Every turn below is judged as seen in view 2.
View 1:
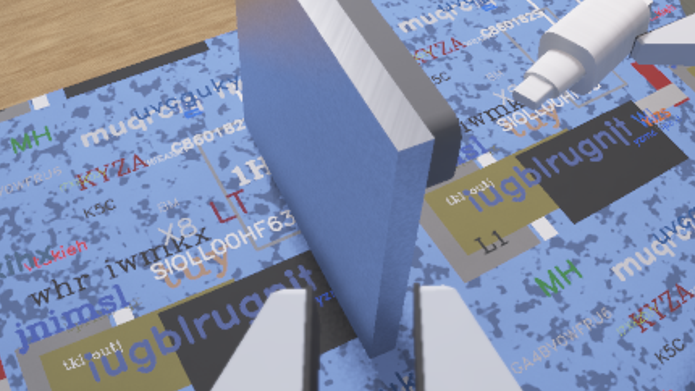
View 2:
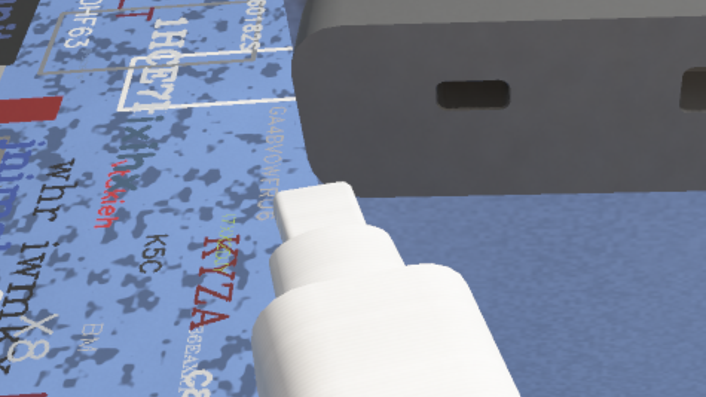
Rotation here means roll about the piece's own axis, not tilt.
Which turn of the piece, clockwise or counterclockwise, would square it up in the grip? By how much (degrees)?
6° counterclockwise

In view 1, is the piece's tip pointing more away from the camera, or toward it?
Toward
